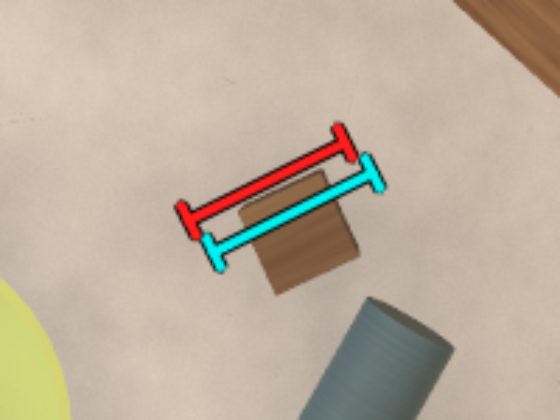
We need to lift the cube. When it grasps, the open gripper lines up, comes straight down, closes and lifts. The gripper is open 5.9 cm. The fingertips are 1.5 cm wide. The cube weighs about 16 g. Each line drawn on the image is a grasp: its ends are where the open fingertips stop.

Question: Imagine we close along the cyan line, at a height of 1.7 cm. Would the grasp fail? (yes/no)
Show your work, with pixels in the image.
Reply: Open fingertips: (213, 252) and (372, 173)
Way in: clear.
The fingers overlap it by 1.3 cm from their tips.
Width at the pads: 2.9 cm
Once gripped, the pads press on it head-on.
Weight: about 16 g
Center of mass: (299, 230), 0.6 cm horizontally from the middle of where it's gripped
The pads can hold that.
Answer: no
